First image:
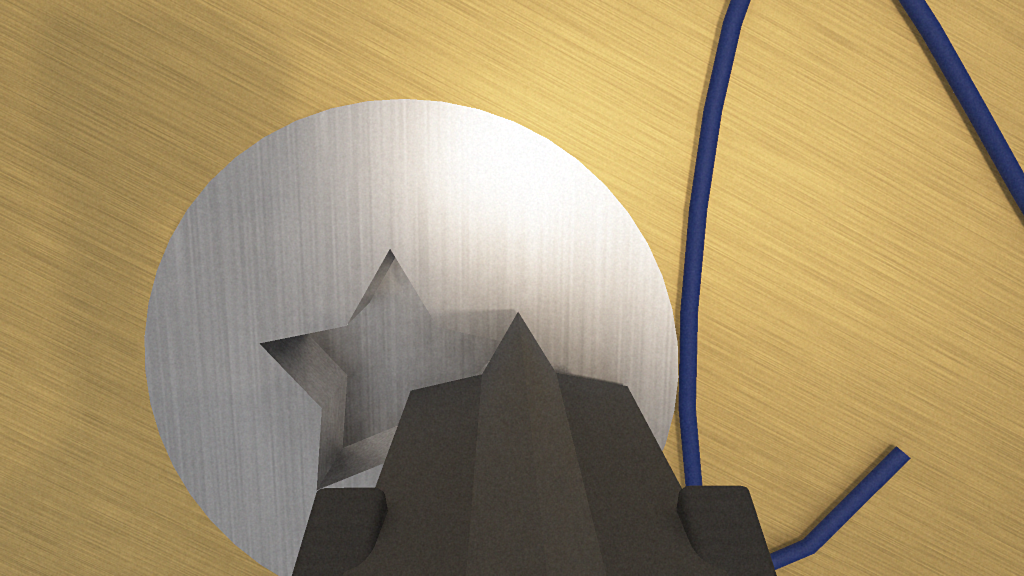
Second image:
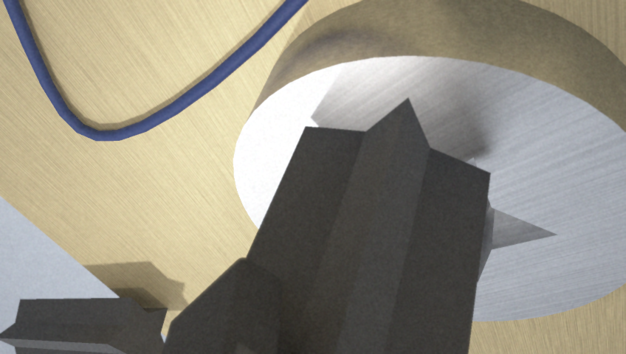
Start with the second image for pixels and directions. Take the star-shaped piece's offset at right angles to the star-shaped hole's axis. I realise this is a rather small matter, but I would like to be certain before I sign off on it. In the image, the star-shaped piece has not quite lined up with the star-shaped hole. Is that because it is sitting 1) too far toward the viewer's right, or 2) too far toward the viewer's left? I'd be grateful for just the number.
2
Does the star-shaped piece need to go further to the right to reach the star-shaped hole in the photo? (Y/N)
Y
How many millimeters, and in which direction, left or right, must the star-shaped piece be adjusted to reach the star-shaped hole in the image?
14 mm, right
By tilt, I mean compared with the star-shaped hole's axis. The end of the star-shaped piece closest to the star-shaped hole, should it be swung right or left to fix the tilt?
It should be swung left.
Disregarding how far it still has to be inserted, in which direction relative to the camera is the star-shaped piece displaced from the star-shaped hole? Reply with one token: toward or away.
toward
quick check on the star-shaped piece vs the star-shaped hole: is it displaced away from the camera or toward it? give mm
toward the camera, 20 mm
